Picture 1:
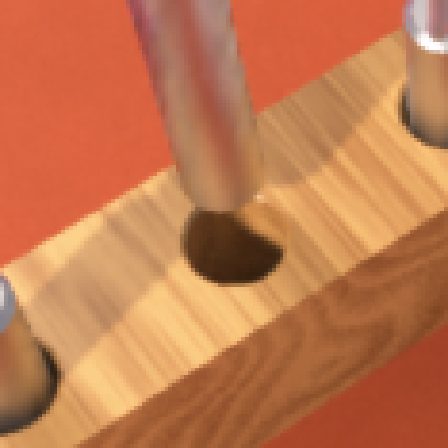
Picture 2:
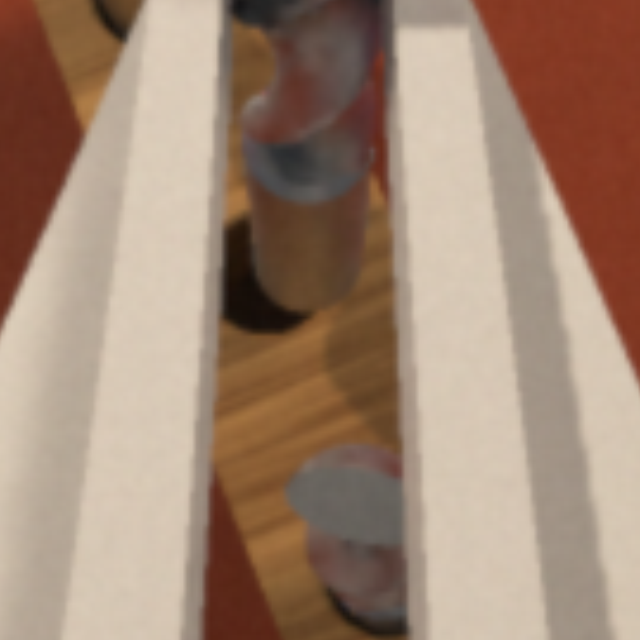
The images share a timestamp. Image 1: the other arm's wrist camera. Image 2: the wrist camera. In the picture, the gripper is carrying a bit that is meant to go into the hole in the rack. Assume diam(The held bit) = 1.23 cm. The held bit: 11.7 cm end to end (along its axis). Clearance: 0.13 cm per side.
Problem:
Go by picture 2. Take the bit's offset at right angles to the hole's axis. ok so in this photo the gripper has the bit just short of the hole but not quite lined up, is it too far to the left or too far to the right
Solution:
too far to the right
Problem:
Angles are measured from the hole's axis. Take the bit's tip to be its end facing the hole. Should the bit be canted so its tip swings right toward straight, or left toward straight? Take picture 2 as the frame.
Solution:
Right
